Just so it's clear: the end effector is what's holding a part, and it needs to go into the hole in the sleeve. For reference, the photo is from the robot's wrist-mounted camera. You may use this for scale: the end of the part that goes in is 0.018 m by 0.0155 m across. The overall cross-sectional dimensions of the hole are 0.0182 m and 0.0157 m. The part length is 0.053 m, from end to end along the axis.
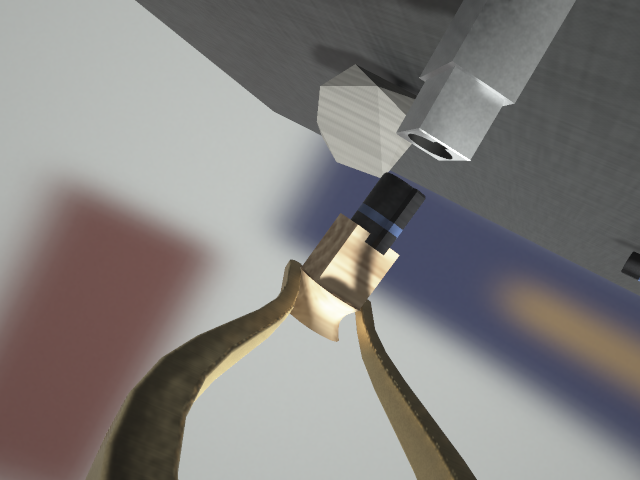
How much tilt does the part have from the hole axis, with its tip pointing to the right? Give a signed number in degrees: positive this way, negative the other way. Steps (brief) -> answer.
Tip at (404, 185)
50 mm back along its center line: (313, 311)
If it were straight, that would be at (327, 319)
The difference has a component of 16.0 px to the left
At about 3.07 px/mm, that's 16.0 / 3.07 = 5.2 mm
Its tail end leans asin(5.2 / 50) = 6° that way, so its tip points to the right
So: 6
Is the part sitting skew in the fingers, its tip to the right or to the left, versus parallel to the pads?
Right
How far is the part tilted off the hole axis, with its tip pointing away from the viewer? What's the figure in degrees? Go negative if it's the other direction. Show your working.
Tip at (404, 185)
50 mm back along its center line: (313, 311)
If it were straight, that would be at (327, 319)
The difference has a component of 1.3 px toward the viewer
At about 0.69 px/mm, that's 1.3 / 0.69 = 1.9 mm
Its tail end leans asin(1.9 / 50) = 2° that way, so its tip points away from the viewer
So: 2
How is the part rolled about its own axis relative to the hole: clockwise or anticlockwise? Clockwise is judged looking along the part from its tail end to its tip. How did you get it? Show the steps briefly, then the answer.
Across its tip, its midline runs from (390, 173) to (419, 198)
Matched to the hole, that would run from (387, 172) to (422, 199)
So it's rolled about 17° clockwise
So: Clockwise
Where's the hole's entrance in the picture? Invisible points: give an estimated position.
(430, 146)
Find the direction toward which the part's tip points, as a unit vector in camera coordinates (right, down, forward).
[0.58, -0.81, -0.06]
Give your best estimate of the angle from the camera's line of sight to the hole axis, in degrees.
79 deg
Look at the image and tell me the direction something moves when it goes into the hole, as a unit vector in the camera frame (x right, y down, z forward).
[0.49, -0.87, -0.08]
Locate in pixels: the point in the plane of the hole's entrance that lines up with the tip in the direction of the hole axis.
(427, 146)
